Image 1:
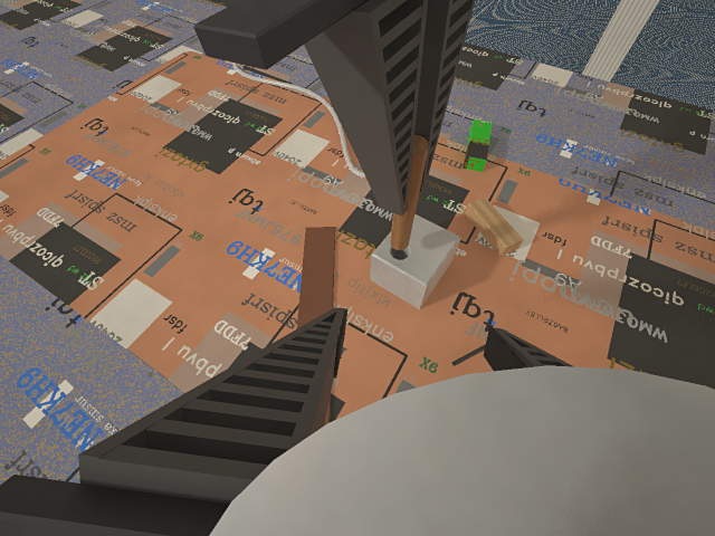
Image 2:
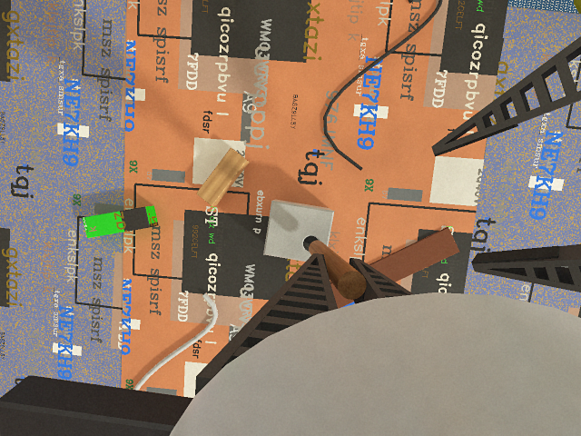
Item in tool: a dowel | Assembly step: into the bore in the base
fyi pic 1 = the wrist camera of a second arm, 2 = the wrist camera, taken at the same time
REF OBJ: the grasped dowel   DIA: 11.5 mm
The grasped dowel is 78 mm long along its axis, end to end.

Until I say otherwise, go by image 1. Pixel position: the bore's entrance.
(400, 251)
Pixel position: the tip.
(399, 242)
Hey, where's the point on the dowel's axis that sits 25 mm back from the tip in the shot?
(403, 219)
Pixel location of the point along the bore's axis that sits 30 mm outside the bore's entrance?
(404, 221)
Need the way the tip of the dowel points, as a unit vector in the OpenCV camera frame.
[0.03, 0.44, 0.90]
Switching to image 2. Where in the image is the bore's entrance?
(311, 244)
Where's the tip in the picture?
(316, 248)
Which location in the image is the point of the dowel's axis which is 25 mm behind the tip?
(324, 256)
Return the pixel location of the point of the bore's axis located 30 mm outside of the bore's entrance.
(313, 253)
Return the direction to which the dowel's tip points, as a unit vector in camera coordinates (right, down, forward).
[-0.07, -0.07, 0.99]
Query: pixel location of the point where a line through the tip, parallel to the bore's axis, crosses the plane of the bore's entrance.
(315, 244)
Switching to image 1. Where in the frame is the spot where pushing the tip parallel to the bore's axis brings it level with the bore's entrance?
(397, 254)
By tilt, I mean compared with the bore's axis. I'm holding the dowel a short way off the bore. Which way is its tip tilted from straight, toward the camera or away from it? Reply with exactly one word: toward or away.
away
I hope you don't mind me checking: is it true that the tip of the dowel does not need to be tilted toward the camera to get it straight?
No
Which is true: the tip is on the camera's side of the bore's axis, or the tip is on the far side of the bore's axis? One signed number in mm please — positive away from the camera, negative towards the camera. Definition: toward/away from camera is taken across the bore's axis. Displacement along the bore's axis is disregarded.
-3.0
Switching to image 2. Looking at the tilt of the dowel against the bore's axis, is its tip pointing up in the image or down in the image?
Down
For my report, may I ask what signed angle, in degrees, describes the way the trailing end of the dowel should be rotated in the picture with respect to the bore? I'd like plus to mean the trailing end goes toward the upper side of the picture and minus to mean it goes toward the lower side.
-2°
